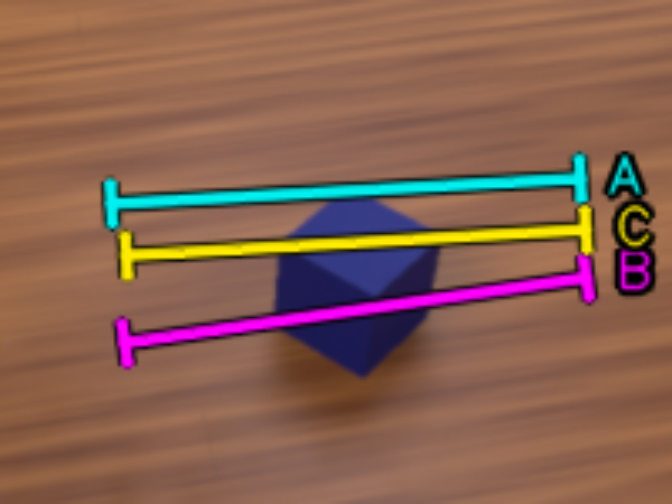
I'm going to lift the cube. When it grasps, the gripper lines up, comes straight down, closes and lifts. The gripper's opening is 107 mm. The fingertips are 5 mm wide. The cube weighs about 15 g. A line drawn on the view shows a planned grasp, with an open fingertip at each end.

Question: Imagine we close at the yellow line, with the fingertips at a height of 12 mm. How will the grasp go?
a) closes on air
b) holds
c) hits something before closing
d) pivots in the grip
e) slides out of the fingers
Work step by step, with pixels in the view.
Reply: Open fingertips: (126, 255) and (585, 229)
Way in: clear.
The fingers overlap it by 14 mm from their tips.
They meet a corner or a slope.
That's too steep for friction to hold.
Answer: e
